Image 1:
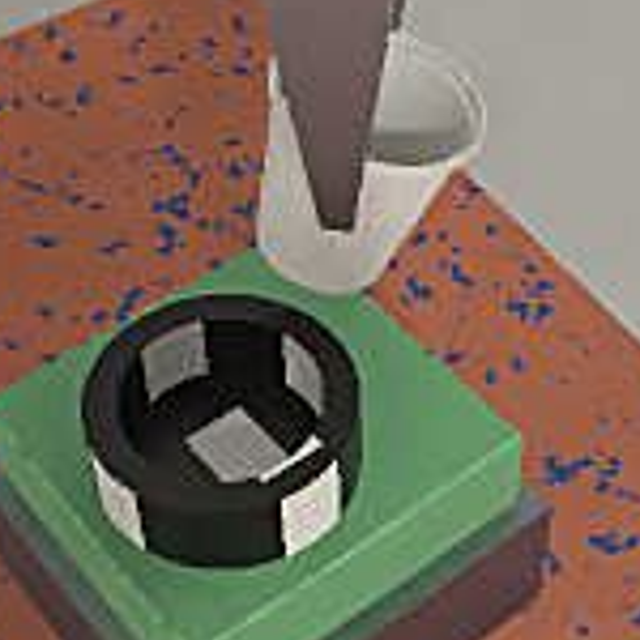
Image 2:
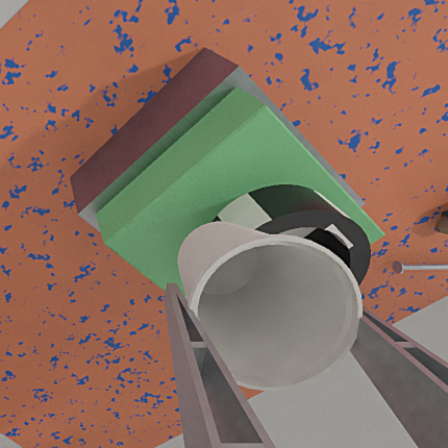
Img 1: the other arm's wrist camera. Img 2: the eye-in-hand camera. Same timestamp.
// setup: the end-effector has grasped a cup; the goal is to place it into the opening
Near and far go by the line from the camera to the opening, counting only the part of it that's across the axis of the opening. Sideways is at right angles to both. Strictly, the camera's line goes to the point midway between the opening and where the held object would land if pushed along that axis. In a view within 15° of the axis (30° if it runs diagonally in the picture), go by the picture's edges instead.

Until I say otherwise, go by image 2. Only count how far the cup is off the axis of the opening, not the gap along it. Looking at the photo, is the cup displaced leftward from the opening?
Yes

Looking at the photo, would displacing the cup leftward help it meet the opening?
No

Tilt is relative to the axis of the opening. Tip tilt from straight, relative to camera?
16° away from the camera.

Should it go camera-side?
No.

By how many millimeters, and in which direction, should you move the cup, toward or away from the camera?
31 mm away from the camera

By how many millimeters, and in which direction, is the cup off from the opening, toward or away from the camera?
31 mm toward the camera
